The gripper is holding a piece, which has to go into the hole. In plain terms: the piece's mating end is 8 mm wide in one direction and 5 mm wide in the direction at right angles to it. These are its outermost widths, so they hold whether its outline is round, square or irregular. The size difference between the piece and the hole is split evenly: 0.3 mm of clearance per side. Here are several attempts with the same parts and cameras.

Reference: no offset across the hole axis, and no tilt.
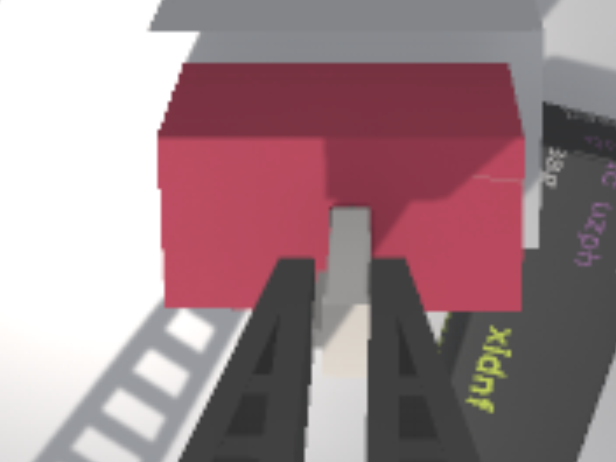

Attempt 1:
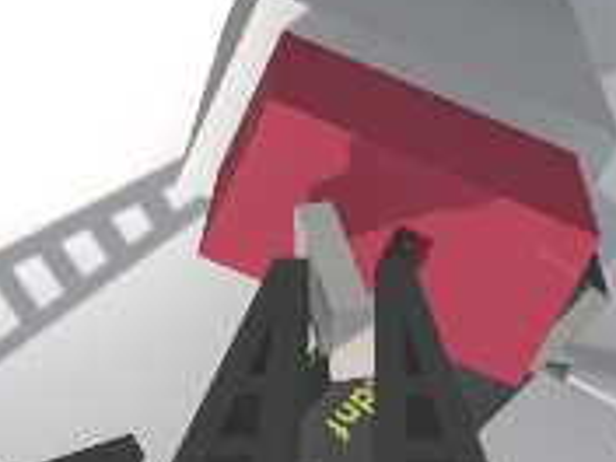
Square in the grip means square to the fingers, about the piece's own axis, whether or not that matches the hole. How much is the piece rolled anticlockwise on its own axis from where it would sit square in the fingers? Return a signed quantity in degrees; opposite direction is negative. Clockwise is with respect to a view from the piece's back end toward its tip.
-1

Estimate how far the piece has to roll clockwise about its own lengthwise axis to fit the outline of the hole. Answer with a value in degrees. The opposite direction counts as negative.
25

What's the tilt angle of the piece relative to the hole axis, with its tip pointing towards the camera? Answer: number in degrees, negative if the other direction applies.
4

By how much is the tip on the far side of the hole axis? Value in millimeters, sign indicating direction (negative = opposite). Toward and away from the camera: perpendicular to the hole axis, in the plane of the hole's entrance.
-5.1

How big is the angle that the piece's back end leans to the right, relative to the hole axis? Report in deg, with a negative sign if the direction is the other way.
14

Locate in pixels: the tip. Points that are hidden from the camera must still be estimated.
(313, 228)

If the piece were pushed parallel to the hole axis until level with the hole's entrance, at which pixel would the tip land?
(314, 219)

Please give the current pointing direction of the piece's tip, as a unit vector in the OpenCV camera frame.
[-0.19, -0.33, 0.92]

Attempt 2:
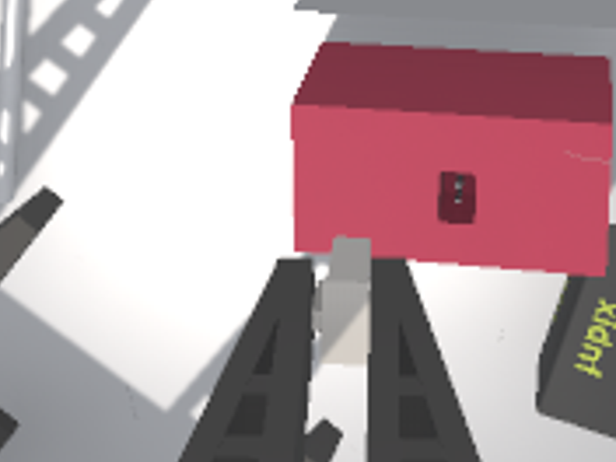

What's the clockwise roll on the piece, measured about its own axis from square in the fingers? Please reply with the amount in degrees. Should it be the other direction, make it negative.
2

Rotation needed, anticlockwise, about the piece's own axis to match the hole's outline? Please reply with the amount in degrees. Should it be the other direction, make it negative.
1

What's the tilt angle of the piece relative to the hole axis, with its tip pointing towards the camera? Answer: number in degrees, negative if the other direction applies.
-17

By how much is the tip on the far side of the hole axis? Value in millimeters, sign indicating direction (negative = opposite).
-2.1

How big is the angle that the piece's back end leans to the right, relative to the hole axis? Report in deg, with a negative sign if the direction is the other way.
4

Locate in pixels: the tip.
(351, 267)

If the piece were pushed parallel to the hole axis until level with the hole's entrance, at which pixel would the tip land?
(381, 165)

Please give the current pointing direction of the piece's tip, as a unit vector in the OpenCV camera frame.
[0.06, -0.01, 1.00]

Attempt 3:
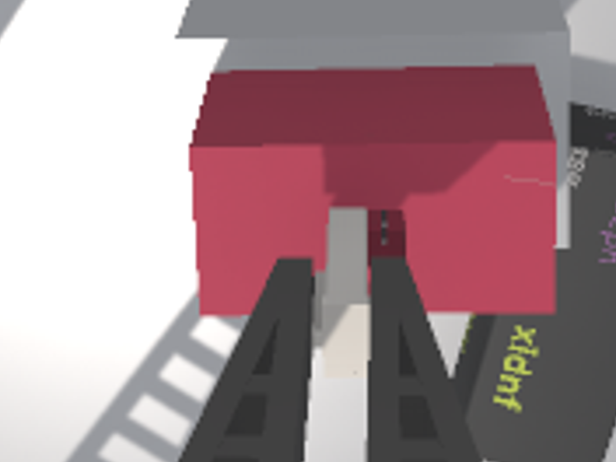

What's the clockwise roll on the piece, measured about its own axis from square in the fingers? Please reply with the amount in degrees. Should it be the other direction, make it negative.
0

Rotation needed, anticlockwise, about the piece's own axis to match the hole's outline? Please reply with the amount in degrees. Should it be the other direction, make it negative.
1

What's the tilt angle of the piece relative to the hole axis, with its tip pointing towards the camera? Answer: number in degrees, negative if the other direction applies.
0

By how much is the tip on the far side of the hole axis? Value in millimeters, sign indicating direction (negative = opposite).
-1.1

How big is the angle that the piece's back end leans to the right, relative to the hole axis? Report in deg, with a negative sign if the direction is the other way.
1

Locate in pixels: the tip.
(348, 233)

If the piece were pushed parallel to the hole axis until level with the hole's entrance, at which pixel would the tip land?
(348, 230)

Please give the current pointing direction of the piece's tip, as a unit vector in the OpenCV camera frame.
[0.04, -0.28, 0.96]

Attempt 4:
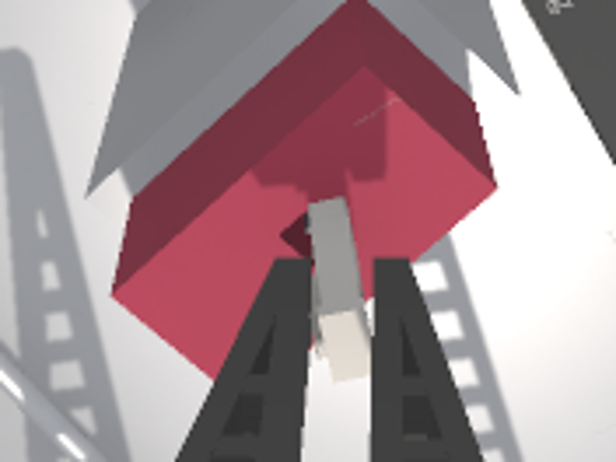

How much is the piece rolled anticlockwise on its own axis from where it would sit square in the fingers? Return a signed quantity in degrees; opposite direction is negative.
9

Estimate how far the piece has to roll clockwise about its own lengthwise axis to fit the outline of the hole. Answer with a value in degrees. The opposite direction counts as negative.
-34

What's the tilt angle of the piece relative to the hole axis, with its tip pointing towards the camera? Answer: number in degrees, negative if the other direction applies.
3

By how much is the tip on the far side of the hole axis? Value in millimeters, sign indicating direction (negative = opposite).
-2.9

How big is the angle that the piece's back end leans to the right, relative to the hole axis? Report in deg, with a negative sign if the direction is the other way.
3

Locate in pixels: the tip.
(331, 224)

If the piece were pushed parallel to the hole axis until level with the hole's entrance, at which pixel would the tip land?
(331, 222)

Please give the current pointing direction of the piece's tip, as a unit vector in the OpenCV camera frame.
[-0.06, -0.36, 0.93]

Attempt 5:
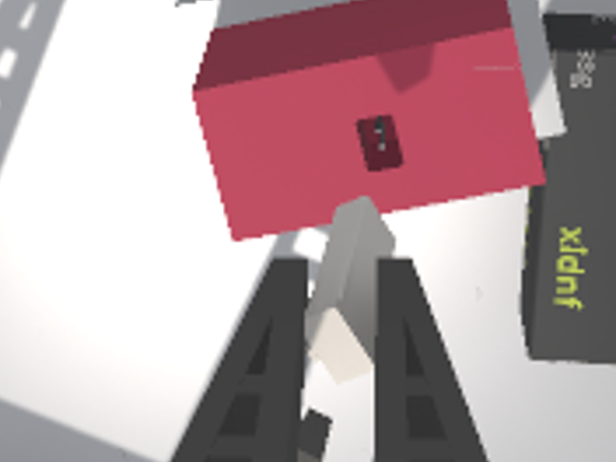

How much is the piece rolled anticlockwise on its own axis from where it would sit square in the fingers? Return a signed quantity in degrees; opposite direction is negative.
30

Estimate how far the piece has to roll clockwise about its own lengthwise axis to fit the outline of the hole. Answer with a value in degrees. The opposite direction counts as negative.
17

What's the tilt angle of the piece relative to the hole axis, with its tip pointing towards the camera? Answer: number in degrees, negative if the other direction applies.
6

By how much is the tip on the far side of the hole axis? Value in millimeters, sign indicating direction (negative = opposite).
0.5

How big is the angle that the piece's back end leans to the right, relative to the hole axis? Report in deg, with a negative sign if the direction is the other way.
-7

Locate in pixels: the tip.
(366, 223)

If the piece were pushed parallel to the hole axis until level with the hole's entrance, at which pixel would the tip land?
(368, 146)

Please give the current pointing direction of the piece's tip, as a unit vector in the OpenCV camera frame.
[0.18, -0.37, 0.91]

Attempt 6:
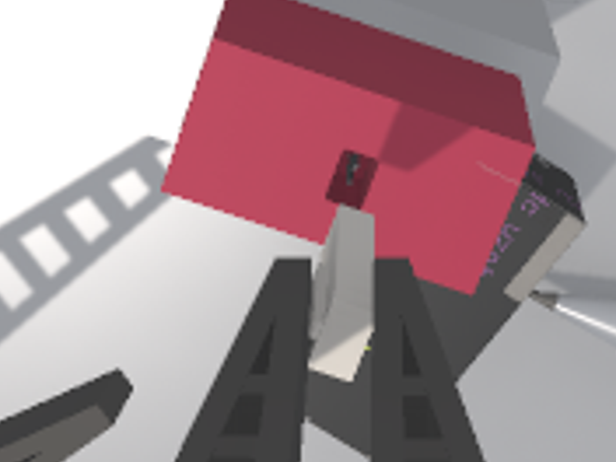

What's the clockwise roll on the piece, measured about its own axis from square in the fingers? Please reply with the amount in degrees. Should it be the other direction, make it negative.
20

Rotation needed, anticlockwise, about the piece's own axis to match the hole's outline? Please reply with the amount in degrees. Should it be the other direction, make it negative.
0

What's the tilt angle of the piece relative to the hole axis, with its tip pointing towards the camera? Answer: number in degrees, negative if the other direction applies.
0

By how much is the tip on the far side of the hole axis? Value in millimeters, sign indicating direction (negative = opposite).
-0.1

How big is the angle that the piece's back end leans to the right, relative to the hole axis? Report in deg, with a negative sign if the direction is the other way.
0

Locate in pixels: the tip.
(347, 234)

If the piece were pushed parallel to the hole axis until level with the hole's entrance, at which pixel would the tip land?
(350, 179)

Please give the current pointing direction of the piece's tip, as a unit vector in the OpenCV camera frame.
[0.06, -0.28, 0.96]
